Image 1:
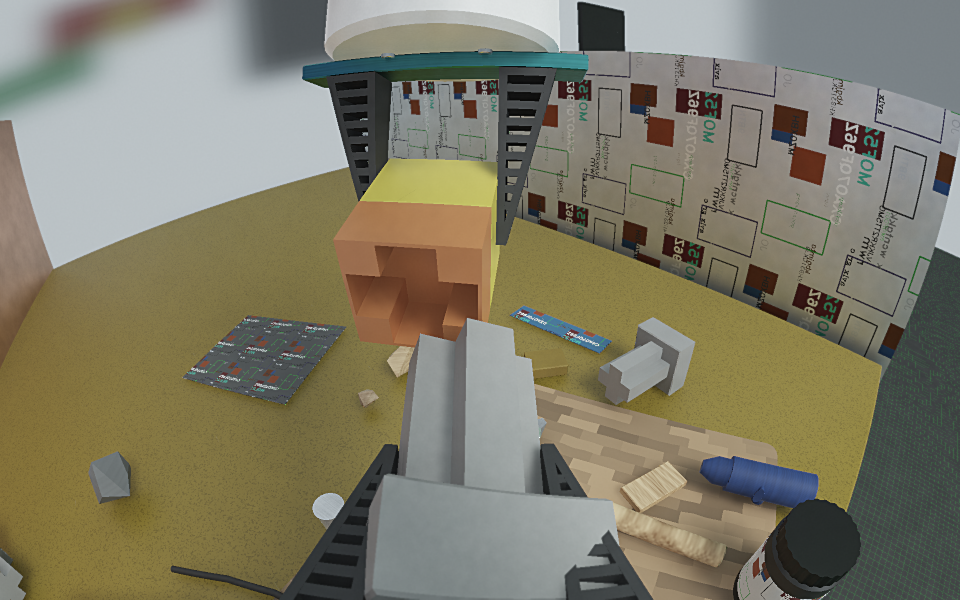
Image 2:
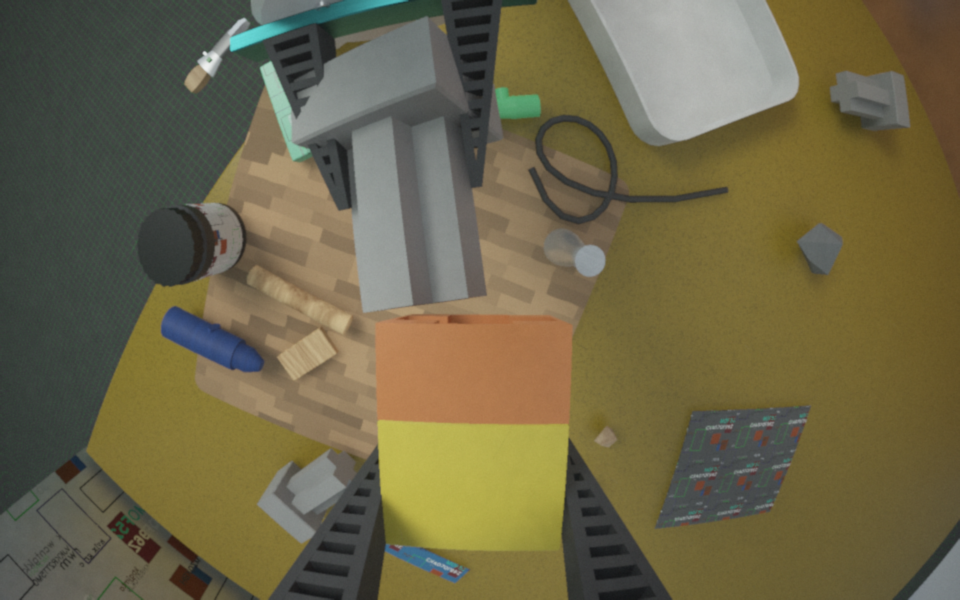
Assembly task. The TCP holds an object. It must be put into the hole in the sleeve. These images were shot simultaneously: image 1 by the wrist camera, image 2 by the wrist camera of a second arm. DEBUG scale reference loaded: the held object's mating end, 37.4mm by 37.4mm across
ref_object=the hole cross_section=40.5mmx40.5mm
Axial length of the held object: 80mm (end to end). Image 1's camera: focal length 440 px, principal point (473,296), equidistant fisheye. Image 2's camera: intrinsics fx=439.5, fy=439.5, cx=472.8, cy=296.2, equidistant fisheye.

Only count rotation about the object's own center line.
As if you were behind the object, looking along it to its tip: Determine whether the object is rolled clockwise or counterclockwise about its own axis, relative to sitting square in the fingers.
clockwise
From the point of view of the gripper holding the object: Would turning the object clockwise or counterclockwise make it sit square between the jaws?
counterclockwise
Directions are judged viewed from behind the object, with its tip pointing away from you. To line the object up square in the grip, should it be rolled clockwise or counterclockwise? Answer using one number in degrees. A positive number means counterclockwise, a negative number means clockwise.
20
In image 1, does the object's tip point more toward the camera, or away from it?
away
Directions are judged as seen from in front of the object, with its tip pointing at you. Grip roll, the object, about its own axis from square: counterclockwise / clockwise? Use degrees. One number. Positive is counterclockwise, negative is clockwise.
20
